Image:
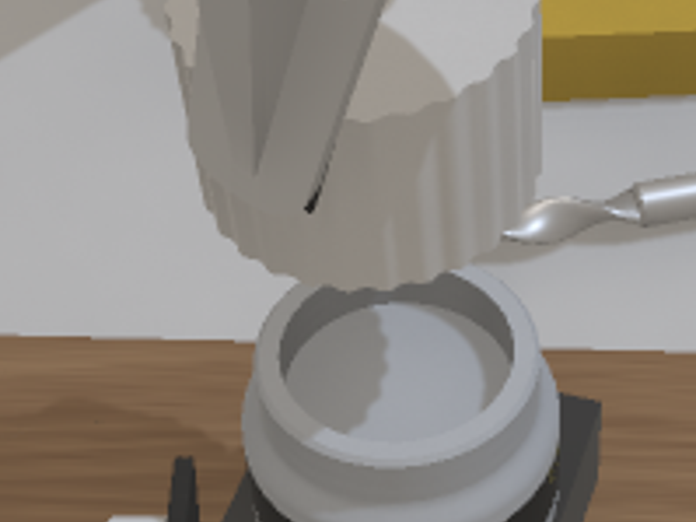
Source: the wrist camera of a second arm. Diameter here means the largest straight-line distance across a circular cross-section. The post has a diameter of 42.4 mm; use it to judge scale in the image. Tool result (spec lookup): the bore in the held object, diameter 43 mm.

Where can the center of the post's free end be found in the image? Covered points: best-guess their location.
(396, 350)

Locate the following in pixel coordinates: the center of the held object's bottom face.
(371, 160)

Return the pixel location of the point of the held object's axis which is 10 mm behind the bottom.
(365, 107)

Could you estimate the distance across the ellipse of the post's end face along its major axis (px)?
276

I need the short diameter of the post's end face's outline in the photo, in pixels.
207

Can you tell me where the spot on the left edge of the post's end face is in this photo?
(258, 359)

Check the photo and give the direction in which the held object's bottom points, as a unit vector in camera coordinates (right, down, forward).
[0.04, 0.60, 0.80]

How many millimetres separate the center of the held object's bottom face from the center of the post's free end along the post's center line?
33.1 mm

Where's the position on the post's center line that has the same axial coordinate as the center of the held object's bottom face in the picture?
(385, 187)

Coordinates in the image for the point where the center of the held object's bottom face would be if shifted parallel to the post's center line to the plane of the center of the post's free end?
(383, 323)

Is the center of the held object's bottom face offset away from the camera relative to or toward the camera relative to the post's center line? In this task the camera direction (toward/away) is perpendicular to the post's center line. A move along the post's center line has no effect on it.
Away

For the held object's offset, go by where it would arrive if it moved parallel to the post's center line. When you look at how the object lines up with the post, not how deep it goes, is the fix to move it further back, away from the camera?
No

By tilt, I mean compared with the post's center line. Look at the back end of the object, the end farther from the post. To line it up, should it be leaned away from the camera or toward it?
Away

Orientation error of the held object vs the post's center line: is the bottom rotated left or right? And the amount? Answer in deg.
1° right

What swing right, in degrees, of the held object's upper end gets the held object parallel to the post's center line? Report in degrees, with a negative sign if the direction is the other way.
1

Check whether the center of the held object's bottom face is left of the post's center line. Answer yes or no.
Yes

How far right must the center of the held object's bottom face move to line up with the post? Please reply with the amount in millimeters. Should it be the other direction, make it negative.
1.7

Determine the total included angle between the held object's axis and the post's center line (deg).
3
